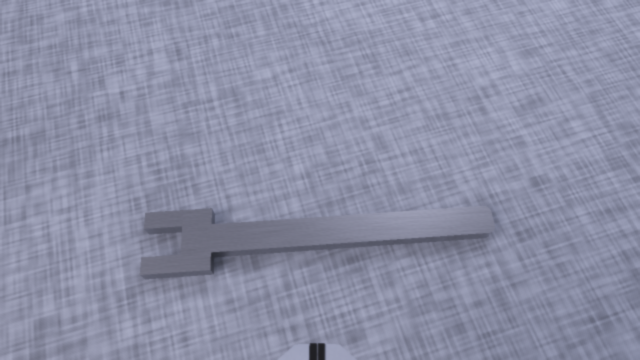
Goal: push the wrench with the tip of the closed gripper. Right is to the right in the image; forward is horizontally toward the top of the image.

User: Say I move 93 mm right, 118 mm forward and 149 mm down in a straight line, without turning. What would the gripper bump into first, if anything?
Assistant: The wrench
